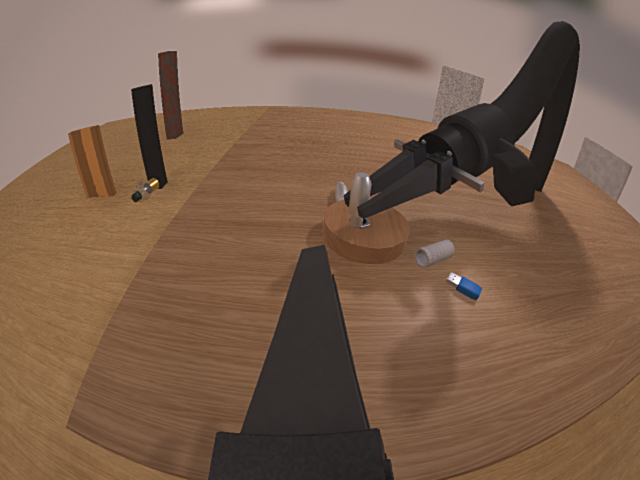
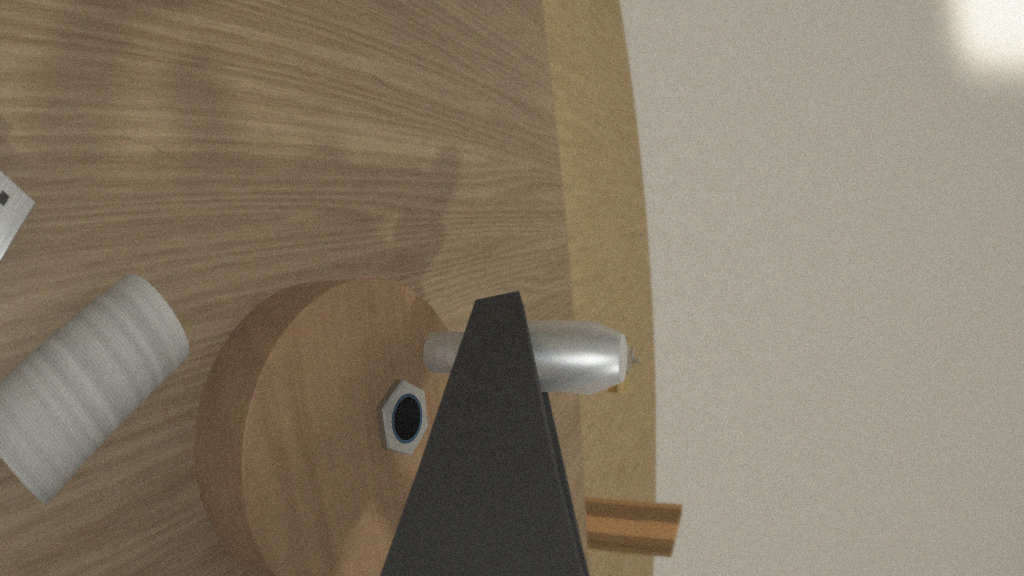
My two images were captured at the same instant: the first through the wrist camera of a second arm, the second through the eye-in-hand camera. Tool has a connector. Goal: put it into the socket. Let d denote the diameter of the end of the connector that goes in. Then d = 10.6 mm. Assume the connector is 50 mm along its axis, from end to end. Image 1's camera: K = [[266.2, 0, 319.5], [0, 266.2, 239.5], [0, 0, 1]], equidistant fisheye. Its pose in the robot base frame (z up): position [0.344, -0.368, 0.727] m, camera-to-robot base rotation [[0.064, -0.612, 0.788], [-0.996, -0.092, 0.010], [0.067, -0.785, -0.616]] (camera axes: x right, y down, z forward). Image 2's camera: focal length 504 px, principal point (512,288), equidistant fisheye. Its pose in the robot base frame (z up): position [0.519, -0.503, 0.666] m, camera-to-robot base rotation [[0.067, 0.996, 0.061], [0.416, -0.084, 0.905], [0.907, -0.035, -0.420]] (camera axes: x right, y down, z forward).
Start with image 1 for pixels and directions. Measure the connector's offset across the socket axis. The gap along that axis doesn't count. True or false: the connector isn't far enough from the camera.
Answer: True
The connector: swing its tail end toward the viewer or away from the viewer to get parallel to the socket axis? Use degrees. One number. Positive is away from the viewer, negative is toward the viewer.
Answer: -1
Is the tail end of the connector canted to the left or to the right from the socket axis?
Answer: left
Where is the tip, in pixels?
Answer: (356,225)
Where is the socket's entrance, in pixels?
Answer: (360,220)
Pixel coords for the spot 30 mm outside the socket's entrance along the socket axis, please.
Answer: (365,193)
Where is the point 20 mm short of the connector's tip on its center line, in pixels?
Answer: (358,206)
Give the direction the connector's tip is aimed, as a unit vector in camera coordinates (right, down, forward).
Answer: [-0.04, 0.80, 0.60]
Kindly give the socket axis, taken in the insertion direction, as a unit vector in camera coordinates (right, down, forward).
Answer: [-0.07, 0.79, 0.62]
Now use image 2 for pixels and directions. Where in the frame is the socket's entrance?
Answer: (407,418)
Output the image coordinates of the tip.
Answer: (429,351)
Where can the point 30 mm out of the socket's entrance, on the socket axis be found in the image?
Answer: (512,430)
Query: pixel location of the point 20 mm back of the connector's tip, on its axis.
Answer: (500,354)
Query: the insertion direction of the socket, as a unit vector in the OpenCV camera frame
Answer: [-0.91, 0.04, 0.42]
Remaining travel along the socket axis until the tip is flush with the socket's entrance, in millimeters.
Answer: 5 mm
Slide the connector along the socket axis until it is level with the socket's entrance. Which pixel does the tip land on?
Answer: (413,351)
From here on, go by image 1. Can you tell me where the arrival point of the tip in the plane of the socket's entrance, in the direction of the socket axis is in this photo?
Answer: (355,230)
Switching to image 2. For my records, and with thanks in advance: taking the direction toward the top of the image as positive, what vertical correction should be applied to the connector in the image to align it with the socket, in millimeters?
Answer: -18 mm
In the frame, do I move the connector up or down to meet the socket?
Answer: down
